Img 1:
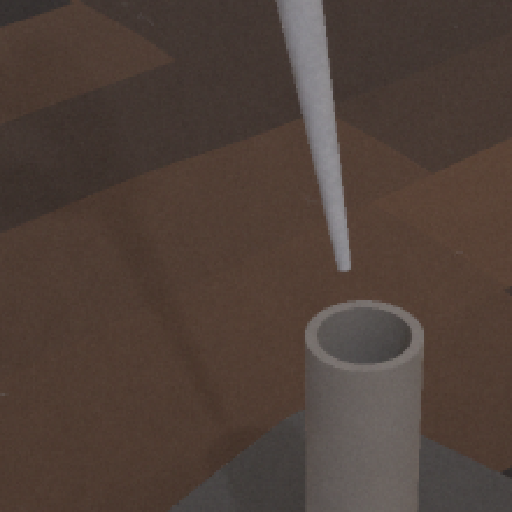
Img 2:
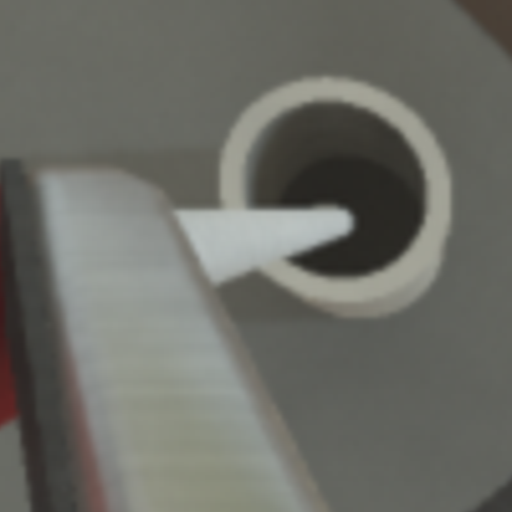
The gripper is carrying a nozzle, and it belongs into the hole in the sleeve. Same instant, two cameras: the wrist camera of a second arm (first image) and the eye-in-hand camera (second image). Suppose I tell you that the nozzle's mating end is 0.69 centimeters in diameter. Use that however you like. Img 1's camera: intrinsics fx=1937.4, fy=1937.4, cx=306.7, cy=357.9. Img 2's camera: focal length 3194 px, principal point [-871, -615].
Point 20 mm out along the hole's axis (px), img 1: [366, 167]
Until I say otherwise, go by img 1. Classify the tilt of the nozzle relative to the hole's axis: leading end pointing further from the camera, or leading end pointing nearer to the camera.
Nearer
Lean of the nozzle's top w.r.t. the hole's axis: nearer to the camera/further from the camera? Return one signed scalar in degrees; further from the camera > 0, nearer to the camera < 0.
15
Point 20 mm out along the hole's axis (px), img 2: [324, 167]
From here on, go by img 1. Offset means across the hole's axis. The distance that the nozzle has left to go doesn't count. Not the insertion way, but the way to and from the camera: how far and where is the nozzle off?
0.7 mm too close to the camera
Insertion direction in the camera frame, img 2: [0.36, 0.28, 0.89]
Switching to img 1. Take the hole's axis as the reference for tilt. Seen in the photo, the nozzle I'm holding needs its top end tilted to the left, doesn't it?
No
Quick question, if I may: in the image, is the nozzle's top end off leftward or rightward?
It is off 10° leftward.
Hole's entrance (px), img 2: [334, 188]
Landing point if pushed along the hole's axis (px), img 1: [344, 339]
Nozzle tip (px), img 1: [344, 268]
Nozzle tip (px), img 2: [338, 221]
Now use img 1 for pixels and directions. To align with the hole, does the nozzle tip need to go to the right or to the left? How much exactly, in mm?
Right, 2.0 mm
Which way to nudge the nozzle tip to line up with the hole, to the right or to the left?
Right
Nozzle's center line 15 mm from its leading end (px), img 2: [240, 240]
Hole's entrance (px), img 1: [364, 335]
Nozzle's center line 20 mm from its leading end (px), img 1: [311, 72]
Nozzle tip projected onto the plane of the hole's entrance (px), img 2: [342, 228]
